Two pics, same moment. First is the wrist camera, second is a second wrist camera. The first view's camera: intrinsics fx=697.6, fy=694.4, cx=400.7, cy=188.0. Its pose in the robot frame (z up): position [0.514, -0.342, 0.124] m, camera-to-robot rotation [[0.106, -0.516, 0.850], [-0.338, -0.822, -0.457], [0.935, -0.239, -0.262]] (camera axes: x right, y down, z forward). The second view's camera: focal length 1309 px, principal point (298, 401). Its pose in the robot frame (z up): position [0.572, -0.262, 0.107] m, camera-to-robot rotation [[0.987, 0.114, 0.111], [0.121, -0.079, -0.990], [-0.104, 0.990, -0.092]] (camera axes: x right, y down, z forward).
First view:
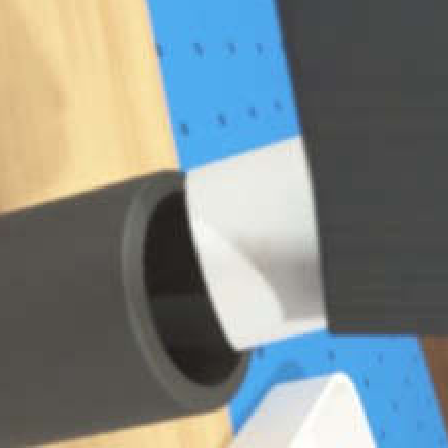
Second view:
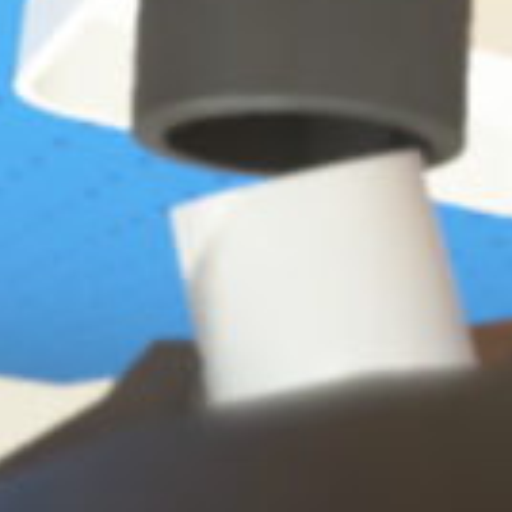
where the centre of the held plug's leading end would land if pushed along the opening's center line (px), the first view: (186, 266)
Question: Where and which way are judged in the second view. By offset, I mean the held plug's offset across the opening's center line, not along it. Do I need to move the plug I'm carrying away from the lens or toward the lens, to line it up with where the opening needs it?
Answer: I need to move it away from the lens.
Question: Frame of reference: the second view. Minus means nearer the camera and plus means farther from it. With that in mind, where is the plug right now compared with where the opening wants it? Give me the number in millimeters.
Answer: -4.0 mm
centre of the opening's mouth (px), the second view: (298, 147)
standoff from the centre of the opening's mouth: 4.3 mm
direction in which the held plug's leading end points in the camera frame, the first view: [-0.96, 0.27, -0.13]
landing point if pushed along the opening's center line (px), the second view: (296, 137)
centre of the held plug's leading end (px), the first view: (216, 259)
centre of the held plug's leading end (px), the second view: (294, 182)
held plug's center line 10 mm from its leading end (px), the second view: (319, 285)
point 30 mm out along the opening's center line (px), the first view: (416, 236)
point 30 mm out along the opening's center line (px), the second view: (284, 455)
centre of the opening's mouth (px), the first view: (201, 286)
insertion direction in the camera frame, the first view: [-0.95, 0.24, 0.19]
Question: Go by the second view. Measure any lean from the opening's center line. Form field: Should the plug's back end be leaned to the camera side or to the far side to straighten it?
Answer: The back end should be leaned 9° to the camera side.
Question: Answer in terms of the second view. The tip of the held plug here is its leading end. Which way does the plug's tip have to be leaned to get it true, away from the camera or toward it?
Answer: Away
